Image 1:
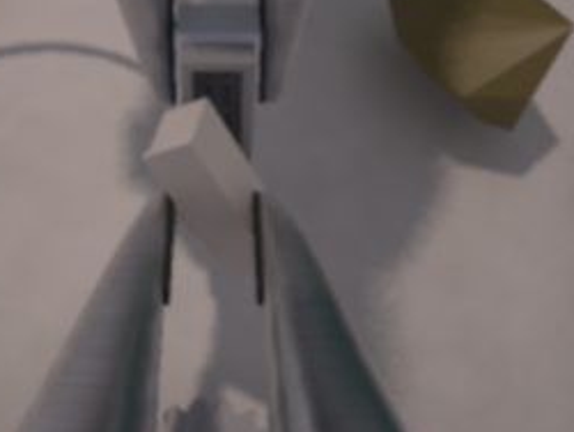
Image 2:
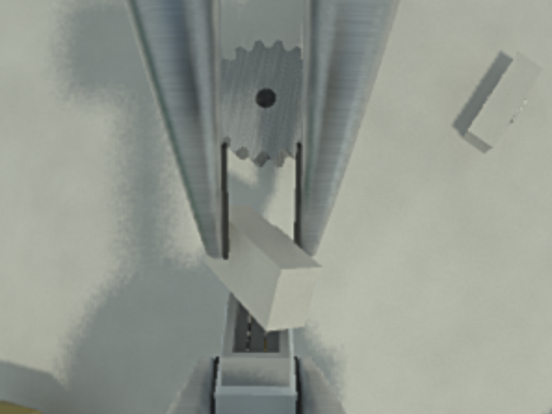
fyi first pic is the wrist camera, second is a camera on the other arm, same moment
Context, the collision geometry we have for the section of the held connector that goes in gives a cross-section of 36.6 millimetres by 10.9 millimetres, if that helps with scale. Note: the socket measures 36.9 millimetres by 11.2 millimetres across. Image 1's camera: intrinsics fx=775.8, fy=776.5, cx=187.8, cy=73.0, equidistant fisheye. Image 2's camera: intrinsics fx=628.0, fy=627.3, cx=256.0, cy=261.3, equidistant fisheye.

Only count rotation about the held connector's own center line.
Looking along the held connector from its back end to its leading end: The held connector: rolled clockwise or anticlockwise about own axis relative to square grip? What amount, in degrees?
anticlockwise, 29°

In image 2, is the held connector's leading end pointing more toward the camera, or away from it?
away
